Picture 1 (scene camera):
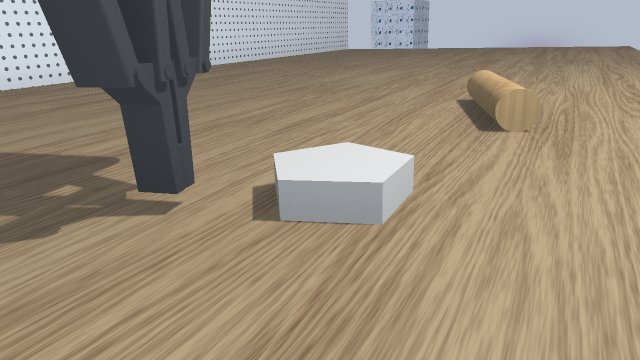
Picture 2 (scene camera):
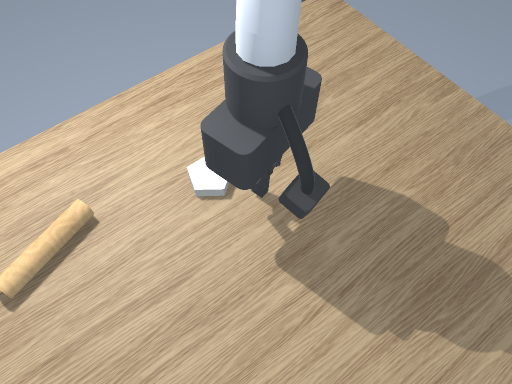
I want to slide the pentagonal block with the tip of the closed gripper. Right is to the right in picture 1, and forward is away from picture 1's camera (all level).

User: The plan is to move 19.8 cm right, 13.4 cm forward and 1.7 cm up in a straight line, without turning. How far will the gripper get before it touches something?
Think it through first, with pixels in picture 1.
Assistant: Path of the gripper's tip: (167, 187) to (529, 86)
Height above the table: 0.8 cm to 2.5 cm
After 3.9 cm, a finger hits the pentagonal block at (273, 153).
Answer: About 3.9 cm
